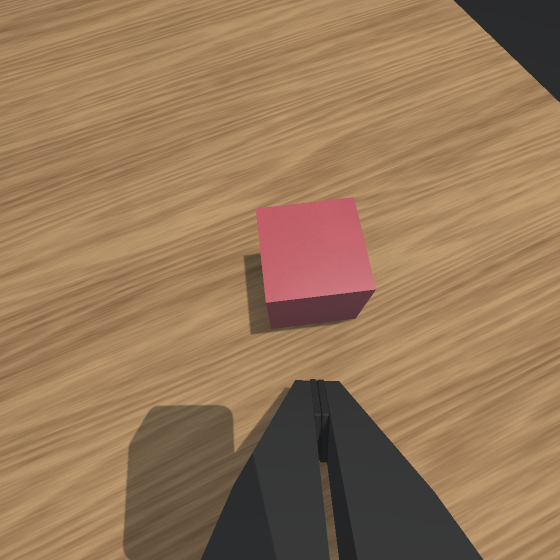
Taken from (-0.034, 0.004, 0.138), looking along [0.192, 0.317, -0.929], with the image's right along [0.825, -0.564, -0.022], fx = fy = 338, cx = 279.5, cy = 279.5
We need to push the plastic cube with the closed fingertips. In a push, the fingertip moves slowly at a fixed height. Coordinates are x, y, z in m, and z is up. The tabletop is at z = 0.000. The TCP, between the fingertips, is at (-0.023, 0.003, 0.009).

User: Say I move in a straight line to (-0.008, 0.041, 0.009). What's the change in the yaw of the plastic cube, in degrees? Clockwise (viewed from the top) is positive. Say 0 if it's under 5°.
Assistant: 19

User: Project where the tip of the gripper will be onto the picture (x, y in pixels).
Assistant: (288, 295)

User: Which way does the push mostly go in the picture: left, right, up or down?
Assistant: up

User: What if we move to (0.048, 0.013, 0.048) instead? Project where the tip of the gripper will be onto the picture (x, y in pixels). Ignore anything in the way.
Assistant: (496, 224)

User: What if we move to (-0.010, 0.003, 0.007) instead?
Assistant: (344, 378)

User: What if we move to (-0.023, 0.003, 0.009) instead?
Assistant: (315, 399)

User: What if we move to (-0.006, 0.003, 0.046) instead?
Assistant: (377, 356)

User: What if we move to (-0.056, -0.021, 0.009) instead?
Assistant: (277, 525)
